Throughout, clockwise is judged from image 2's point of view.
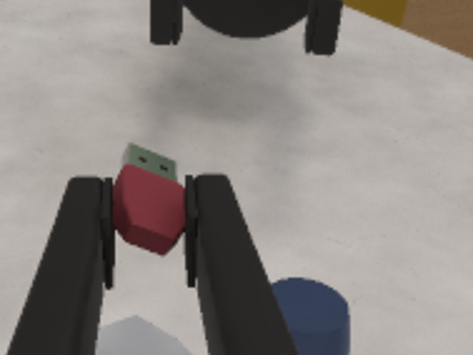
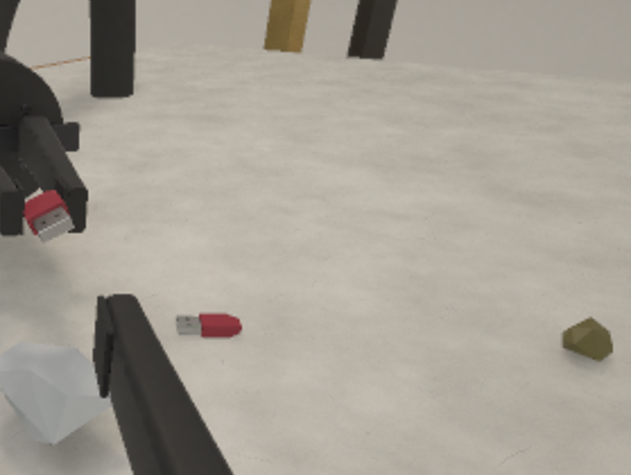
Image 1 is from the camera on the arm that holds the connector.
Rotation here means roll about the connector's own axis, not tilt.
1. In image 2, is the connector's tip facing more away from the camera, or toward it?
Toward
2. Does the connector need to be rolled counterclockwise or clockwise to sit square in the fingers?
Clockwise
